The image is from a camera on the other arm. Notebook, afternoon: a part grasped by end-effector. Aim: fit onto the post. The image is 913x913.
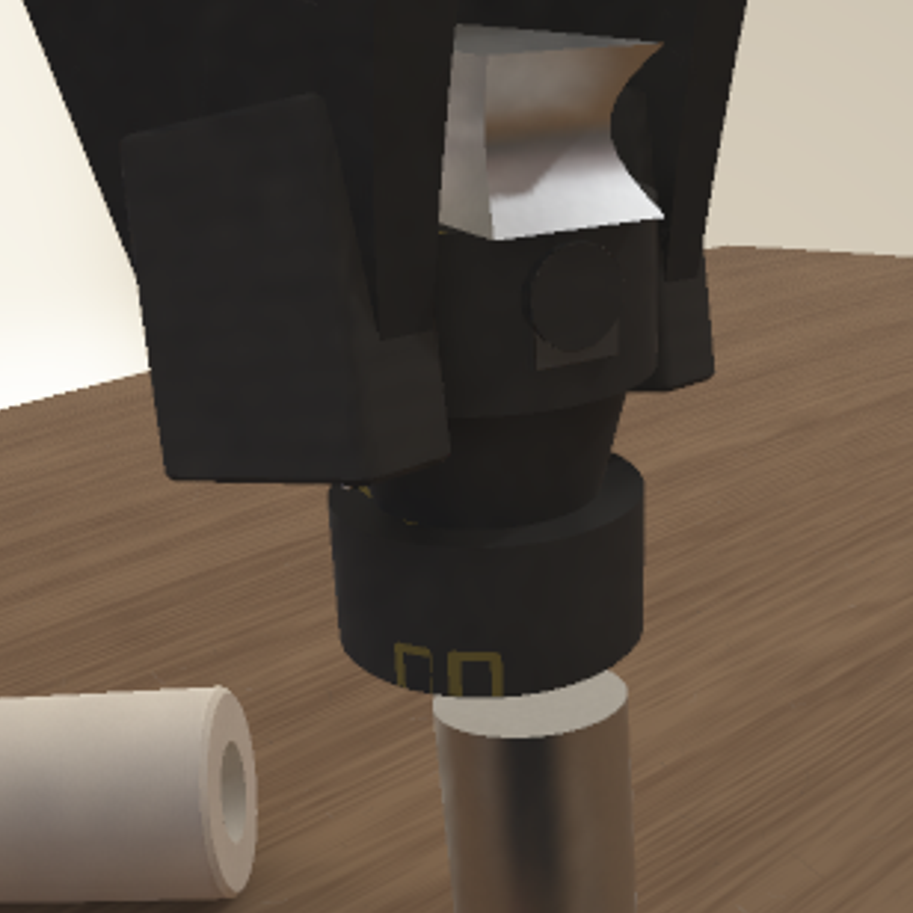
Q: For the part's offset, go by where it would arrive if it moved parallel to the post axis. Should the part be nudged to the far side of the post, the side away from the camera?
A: Yes
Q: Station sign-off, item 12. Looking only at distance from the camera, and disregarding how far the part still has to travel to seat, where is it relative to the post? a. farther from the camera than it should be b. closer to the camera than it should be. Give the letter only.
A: b
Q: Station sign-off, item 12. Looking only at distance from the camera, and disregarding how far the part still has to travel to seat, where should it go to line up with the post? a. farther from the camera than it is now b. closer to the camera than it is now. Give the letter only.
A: a
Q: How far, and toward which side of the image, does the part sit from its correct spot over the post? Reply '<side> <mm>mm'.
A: left 2.8mm
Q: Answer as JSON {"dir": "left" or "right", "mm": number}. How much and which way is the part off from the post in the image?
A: {"dir": "left", "mm": 2.8}
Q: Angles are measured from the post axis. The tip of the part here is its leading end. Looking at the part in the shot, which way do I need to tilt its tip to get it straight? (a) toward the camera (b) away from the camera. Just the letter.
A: a
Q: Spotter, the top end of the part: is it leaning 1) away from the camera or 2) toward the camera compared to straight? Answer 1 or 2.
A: 2
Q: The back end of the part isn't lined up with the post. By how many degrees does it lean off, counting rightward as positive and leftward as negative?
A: +2°
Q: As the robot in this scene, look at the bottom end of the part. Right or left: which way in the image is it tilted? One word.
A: left
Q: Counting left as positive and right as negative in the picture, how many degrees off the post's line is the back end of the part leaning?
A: -2°
